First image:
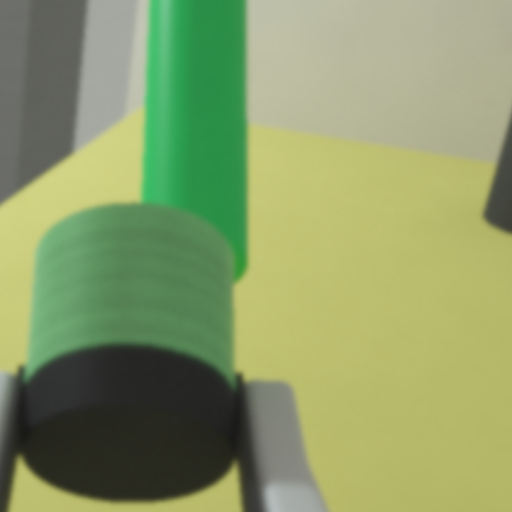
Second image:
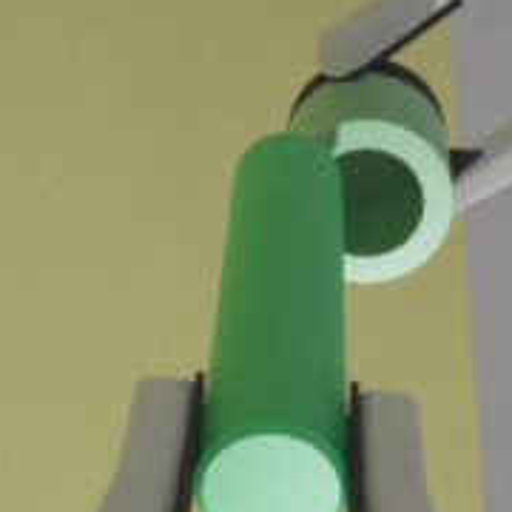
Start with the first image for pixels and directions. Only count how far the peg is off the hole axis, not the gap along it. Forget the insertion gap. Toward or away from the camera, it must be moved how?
Toward the camera
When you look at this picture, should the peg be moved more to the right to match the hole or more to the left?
left
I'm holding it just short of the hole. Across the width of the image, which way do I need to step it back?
To the left.
